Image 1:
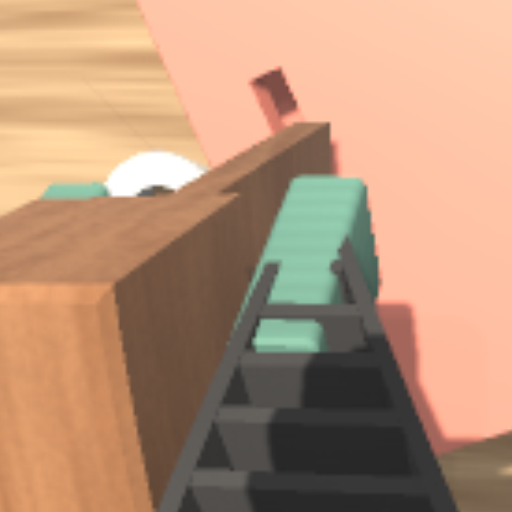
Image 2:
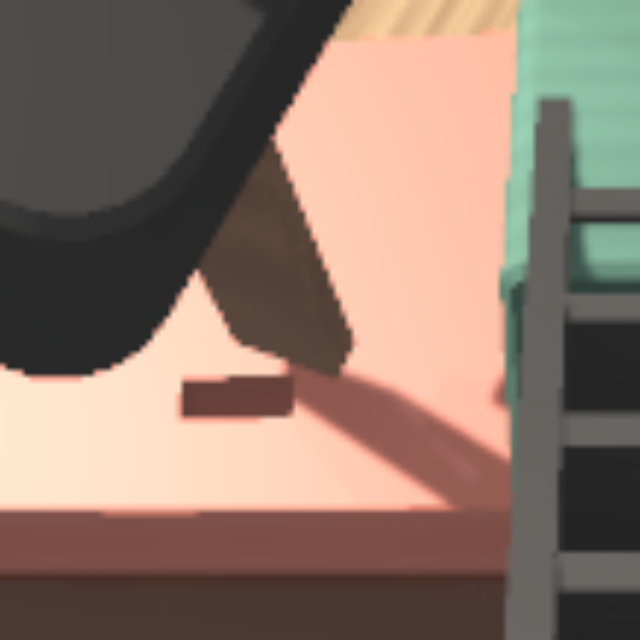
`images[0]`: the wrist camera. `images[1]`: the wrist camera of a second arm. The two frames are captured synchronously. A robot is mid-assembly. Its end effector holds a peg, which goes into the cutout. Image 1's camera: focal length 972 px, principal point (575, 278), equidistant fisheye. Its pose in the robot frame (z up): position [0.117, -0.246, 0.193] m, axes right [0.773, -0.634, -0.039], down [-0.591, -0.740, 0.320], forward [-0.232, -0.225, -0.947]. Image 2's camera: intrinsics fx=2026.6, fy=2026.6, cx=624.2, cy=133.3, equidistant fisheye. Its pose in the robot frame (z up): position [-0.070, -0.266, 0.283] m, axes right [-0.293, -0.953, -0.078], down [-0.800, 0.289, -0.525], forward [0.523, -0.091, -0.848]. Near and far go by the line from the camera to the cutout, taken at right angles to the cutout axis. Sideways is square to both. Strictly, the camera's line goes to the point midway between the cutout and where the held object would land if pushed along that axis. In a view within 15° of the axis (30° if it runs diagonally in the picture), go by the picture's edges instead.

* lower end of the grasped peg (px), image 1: (314, 170)
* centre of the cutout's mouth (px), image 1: (284, 117)
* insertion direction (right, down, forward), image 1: [0.04, -0.32, 0.95]
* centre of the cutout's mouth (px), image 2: (236, 397)
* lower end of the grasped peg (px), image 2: (294, 342)
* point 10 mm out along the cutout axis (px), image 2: (218, 366)
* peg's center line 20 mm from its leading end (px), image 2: (260, 267)
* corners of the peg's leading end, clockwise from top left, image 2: (253, 306), (356, 342), (336, 379), (234, 342)
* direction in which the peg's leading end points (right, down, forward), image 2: [0.08, 0.56, 0.82]
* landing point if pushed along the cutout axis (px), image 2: (307, 369)
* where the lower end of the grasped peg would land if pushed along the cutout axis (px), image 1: (328, 160)

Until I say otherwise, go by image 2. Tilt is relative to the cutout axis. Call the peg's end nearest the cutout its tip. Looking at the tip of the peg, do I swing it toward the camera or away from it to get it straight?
Away

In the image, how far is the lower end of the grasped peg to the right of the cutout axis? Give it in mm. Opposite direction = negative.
10.6

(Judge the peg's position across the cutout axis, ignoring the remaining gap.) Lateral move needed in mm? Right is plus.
-10.6 mm

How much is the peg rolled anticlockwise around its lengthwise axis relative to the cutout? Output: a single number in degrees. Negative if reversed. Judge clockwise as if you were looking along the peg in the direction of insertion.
-22
